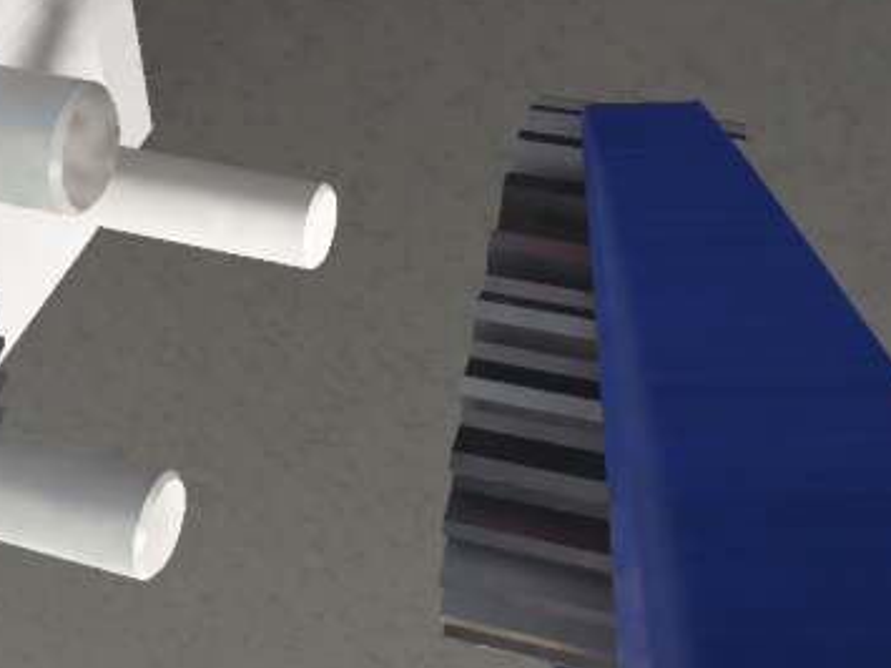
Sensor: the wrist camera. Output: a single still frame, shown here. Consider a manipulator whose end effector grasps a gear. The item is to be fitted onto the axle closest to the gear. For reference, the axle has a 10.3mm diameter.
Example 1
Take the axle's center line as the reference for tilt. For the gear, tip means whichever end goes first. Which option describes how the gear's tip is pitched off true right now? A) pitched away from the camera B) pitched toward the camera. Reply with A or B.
B

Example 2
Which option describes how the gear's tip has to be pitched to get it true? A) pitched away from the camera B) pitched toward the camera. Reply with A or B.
A

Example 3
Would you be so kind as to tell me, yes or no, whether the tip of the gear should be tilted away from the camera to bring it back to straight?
Yes

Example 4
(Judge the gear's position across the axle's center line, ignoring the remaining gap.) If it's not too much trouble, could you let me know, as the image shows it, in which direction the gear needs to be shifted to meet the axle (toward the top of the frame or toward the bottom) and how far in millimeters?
Toward the top of the frame, 9 mm

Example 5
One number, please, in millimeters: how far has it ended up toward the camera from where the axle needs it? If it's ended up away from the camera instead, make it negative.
-9 mm
